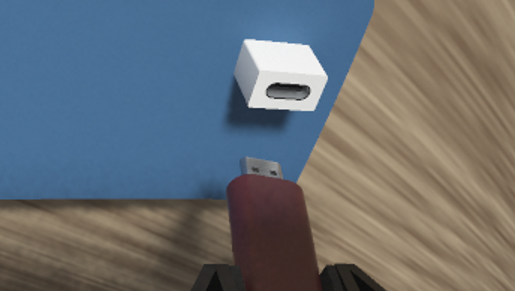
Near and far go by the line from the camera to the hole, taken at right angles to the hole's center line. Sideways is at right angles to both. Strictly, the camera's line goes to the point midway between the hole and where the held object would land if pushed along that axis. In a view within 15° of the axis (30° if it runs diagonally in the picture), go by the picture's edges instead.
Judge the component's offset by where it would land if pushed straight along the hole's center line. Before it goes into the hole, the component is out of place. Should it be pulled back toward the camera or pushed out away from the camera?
Pulled back
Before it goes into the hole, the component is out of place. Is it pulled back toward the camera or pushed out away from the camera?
Pushed out
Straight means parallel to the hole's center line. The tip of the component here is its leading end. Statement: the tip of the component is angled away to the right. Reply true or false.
true
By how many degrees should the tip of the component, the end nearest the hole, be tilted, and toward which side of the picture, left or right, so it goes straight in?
8° to the left
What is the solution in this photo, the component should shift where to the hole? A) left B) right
B
